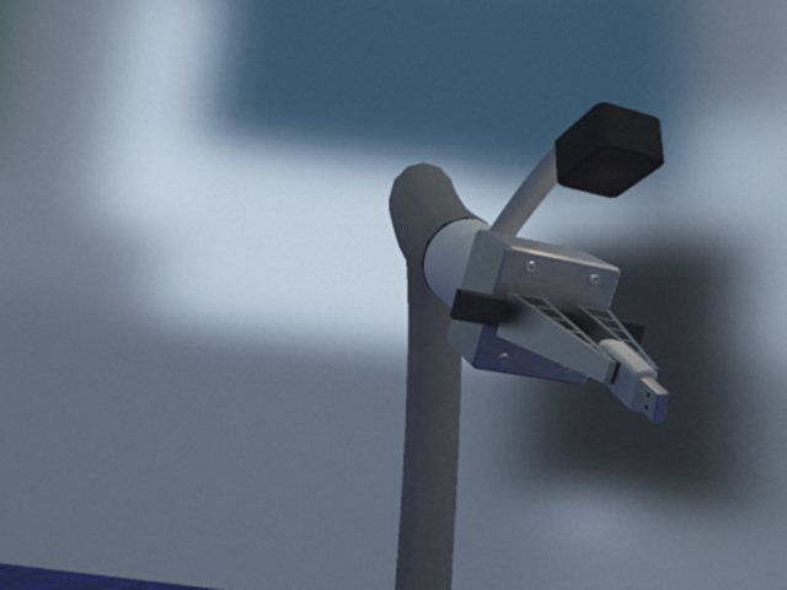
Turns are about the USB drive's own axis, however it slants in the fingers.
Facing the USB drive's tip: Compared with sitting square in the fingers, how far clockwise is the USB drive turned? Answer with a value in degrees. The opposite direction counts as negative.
-16
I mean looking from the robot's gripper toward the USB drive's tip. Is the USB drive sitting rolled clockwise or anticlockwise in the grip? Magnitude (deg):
Clockwise, 16°
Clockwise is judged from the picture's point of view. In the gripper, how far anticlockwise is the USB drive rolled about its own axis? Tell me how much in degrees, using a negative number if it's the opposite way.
16
